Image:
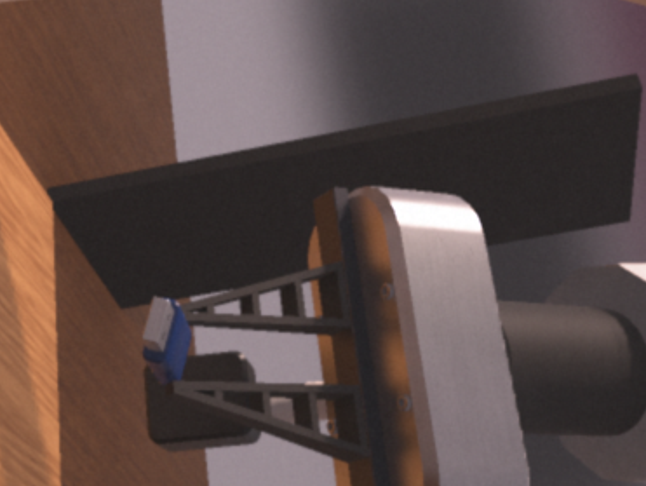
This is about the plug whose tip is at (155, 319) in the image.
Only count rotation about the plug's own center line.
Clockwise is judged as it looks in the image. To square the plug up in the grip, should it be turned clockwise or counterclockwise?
Counterclockwise
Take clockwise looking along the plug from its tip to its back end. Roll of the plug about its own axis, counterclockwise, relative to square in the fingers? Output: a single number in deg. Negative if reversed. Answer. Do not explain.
-20
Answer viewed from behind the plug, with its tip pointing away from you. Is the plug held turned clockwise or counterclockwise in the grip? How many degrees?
Counterclockwise, 20 deg
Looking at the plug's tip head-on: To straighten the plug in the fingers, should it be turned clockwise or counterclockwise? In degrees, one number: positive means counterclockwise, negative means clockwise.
20
